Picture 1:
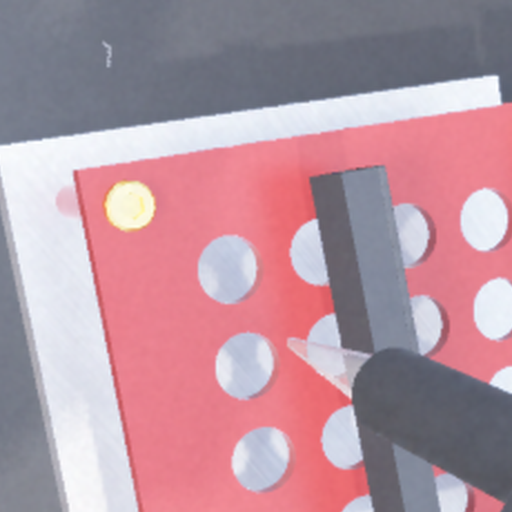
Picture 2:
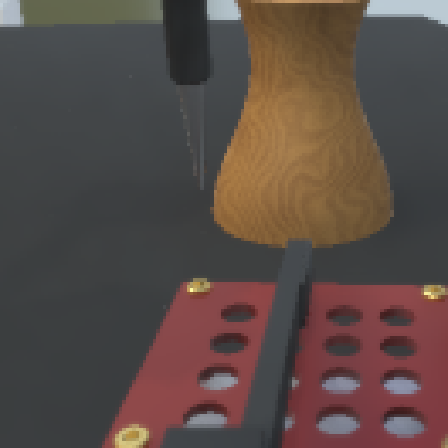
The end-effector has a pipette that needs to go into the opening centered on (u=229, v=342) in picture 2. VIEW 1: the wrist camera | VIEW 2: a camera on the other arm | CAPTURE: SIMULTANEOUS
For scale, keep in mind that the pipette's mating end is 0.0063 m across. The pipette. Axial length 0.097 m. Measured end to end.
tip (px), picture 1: (291, 343)
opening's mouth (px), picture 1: (248, 366)
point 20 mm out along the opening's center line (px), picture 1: (304, 382)
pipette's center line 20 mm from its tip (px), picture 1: (363, 377)
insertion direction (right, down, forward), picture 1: [-0.53, -0.13, 0.84]
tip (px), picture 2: (201, 189)
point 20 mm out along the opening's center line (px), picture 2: (226, 265)
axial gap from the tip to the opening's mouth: 35 mm
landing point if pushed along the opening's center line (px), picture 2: (208, 324)
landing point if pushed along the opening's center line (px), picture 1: (191, 318)
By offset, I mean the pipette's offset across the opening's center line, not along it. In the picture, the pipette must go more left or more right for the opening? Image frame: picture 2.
More right
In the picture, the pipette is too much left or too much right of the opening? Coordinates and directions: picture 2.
Too much left
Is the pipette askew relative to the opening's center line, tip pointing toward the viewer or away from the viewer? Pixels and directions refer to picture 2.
away
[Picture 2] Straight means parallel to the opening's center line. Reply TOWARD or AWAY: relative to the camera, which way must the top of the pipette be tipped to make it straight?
AWAY
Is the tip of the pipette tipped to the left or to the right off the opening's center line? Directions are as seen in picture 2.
right
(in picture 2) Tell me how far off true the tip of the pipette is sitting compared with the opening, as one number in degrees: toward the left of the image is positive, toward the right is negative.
-2°
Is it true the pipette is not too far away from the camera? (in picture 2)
No
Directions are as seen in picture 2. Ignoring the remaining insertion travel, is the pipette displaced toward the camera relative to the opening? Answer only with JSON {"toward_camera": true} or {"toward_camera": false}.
{"toward_camera": false}
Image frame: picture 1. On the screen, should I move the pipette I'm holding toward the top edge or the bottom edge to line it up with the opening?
bottom
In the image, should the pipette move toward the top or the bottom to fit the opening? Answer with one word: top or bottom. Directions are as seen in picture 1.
bottom
